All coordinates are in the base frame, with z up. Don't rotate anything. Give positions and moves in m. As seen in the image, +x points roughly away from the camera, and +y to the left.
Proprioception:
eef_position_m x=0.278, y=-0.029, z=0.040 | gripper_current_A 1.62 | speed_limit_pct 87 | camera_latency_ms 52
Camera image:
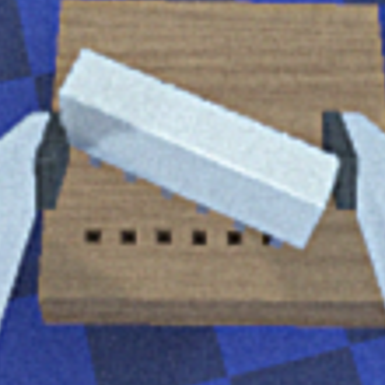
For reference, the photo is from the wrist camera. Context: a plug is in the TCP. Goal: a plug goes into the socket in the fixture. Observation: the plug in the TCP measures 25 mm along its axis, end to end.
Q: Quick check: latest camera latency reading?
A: 52 ms

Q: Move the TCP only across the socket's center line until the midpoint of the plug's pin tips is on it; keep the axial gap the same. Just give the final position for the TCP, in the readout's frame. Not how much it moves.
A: x=0.280, y=-0.029, z=0.040

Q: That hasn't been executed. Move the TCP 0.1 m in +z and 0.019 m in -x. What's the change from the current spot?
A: x=-0.019, y=0.000, z=0.100
